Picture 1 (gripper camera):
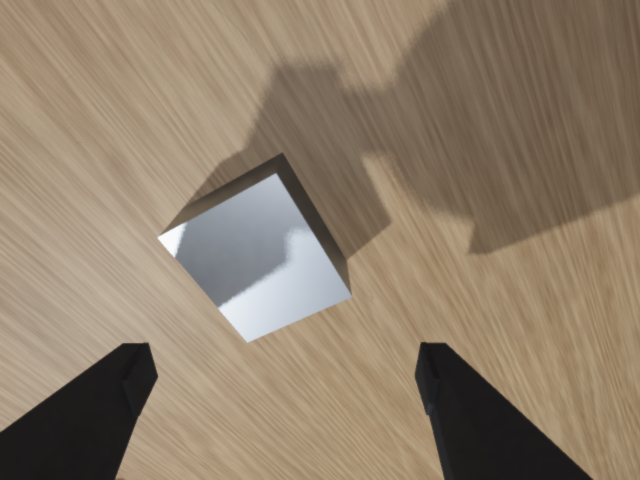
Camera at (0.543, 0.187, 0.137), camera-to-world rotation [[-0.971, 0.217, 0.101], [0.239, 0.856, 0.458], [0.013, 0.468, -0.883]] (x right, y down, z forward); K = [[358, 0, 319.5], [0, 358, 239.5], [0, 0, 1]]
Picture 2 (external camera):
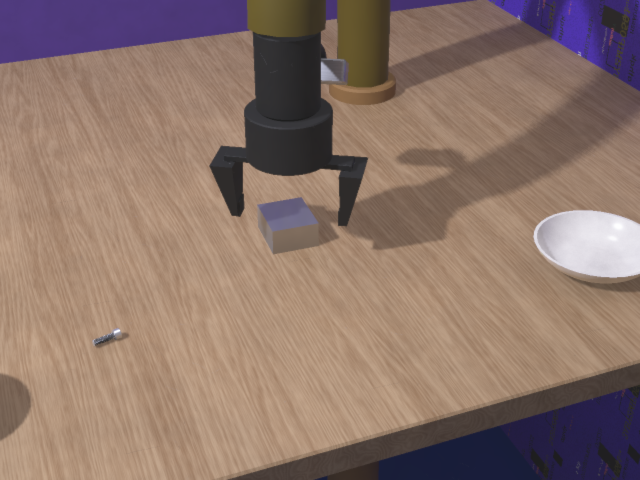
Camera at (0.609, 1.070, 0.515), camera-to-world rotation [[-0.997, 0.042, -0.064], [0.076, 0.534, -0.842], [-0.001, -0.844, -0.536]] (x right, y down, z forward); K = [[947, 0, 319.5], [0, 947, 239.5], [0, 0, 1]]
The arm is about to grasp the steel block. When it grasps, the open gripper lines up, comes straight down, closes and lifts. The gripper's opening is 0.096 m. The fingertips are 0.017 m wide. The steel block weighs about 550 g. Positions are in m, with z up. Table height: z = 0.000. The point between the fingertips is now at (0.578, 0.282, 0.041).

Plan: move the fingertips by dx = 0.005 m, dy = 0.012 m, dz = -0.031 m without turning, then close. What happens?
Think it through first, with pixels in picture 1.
Open fingertips: (181, 327) and (390, 327)
Their height above the table: 0.010 m
Way in: clear.
The fingers overlap it by 0.017 m from their tips.
They meet a corner or a slope.
That's too steep for friction to hold.
Answer: It slips out as the fingers close.

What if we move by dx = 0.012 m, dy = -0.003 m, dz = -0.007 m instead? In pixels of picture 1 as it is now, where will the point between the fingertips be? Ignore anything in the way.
(254, 344)

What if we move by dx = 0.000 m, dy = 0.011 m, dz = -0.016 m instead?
(296, 349)

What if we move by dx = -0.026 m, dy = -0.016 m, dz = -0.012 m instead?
(345, 291)

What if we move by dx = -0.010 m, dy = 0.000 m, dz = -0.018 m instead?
(313, 320)

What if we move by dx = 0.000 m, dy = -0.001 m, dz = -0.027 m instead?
(290, 309)
